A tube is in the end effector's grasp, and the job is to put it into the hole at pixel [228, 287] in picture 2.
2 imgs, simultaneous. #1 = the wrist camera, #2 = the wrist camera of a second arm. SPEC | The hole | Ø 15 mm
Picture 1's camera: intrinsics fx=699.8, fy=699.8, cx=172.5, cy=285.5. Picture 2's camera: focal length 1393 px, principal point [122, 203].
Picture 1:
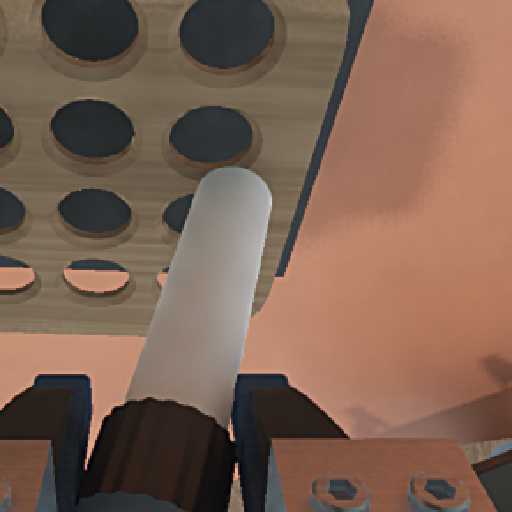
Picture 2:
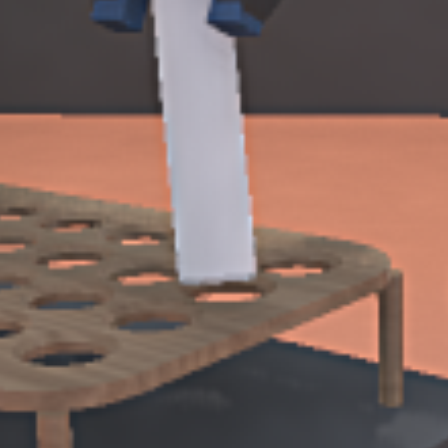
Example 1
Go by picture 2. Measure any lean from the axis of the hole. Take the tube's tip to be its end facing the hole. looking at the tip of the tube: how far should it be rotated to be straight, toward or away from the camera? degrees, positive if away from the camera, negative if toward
+16.9°

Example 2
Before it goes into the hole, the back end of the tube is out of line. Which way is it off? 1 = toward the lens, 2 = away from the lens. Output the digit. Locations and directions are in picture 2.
2

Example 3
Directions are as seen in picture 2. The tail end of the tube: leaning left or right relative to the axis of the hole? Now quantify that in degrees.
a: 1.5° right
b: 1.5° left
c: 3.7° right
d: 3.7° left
d

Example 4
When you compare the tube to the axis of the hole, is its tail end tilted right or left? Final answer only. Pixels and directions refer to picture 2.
Left

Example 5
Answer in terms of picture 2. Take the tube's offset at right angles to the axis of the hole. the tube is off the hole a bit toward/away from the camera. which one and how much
toward, 10 mm

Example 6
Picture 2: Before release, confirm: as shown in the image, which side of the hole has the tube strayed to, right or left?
Left
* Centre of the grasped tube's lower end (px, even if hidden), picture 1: [234, 196]
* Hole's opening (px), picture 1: [211, 145]
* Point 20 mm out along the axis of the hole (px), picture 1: [216, 230]
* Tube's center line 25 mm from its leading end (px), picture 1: [210, 284]
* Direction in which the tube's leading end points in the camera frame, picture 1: [0.21, -0.65, 0.73]
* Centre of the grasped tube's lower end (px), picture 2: [218, 282]
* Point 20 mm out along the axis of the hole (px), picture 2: [224, 181]
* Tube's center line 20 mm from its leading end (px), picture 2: [207, 171]
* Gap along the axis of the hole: 4 mm
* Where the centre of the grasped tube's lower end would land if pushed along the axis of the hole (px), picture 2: [219, 303]
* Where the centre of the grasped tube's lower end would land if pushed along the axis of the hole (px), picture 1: [233, 181]

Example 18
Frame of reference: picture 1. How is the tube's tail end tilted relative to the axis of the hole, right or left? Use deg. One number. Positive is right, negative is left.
-11.4

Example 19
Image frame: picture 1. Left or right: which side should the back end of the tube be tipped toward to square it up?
Right
